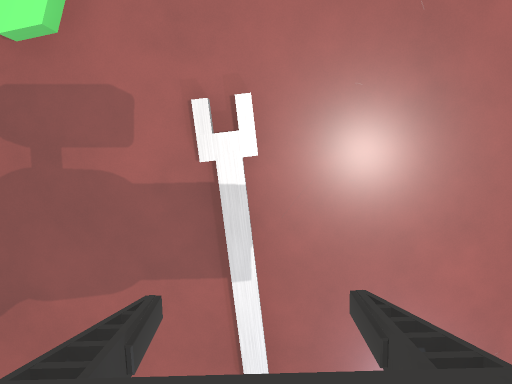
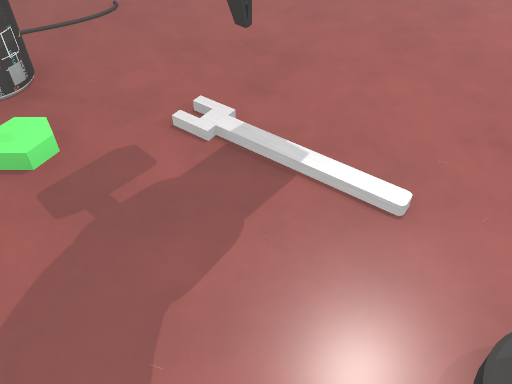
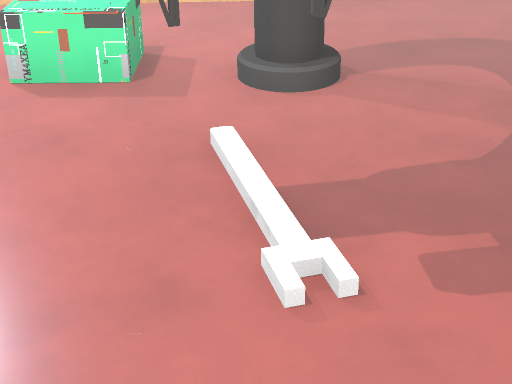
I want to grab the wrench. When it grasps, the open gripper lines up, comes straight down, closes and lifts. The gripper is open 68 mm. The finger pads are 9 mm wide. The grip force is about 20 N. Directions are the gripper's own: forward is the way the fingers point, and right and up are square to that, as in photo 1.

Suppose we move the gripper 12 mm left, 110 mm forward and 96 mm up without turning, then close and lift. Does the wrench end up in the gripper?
No.

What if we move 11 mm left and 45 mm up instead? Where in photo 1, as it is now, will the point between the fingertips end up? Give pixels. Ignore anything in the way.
[221, 182]
